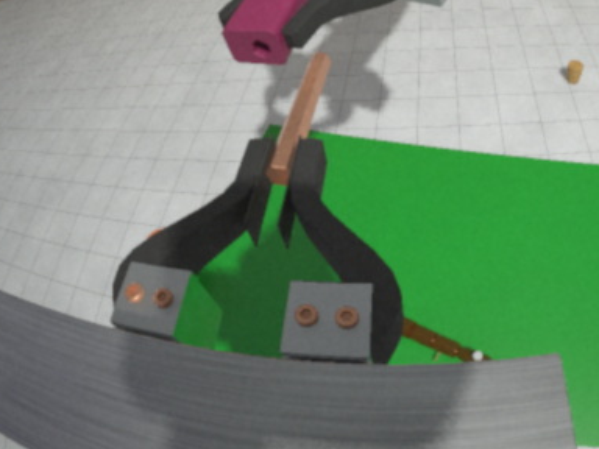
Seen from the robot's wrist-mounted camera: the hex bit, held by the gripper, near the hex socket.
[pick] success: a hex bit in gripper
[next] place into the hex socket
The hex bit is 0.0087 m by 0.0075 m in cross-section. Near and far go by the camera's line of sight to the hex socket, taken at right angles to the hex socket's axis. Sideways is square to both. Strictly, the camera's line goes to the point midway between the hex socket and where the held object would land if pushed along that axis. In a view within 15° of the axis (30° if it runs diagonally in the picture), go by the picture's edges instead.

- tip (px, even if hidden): (320, 60)
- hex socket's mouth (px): (260, 49)
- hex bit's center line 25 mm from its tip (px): (308, 93)
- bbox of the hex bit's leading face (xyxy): [312, 52, 329, 67]
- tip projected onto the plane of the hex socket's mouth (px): (321, 57)

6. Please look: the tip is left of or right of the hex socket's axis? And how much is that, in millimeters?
24.7 mm right

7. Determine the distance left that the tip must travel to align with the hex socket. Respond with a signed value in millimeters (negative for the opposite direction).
24.7

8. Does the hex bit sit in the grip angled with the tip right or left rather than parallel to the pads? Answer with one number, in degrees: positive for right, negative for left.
0

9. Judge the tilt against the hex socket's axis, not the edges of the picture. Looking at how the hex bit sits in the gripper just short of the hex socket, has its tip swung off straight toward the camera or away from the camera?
Its tip has swung 19° away from the camera.

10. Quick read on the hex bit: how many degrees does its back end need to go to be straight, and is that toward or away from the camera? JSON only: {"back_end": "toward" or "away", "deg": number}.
{"back_end": "away", "deg": 19}

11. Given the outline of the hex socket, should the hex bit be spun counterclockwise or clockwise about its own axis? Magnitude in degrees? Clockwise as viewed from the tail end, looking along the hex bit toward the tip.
Can't tell exactly from this view: somewhere between 25° clockwise and 4° counterclockwise. A closer look or another angle would help.
